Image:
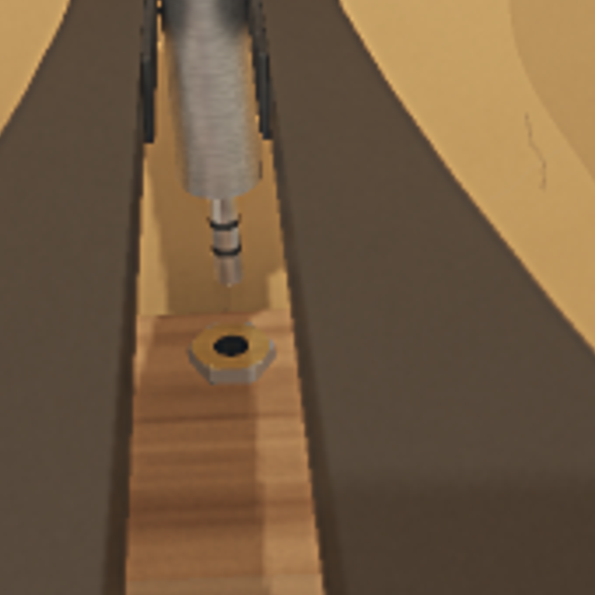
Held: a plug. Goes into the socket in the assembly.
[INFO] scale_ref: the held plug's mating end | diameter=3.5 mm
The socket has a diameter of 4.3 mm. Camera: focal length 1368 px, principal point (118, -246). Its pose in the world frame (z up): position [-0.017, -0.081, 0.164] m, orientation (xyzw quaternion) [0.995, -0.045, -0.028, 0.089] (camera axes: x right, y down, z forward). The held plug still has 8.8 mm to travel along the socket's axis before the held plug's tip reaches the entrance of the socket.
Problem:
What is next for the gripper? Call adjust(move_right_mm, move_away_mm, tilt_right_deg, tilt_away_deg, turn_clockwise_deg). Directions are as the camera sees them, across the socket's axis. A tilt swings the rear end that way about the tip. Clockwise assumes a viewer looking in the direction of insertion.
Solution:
adjust(-0.5, 0.3, 1, 5, 0)

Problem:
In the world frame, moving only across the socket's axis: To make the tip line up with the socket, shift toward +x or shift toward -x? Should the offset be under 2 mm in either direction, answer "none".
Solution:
none

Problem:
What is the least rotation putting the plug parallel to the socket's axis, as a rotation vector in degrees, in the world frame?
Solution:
[-5, 0, -1]

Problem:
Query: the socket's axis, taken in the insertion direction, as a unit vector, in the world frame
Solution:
[-0.01, -1.00, 0.00]

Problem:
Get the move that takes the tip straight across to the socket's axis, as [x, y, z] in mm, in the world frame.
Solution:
[-0.5, 0.0, -0.3]

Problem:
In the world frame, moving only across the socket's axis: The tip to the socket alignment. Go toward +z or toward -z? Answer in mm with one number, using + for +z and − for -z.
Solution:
0

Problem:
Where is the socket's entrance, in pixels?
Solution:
(231, 345)

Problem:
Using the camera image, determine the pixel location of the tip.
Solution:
(229, 279)

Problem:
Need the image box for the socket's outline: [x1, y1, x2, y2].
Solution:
[213, 335, 249, 356]

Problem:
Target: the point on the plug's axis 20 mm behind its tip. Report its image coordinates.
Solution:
(215, 127)

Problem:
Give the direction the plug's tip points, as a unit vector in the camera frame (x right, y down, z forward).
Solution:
[0.10, 0.96, 0.26]

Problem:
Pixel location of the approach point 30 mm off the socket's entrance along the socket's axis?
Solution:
(211, 109)

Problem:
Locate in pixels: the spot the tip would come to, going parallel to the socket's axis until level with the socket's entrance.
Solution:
(235, 347)
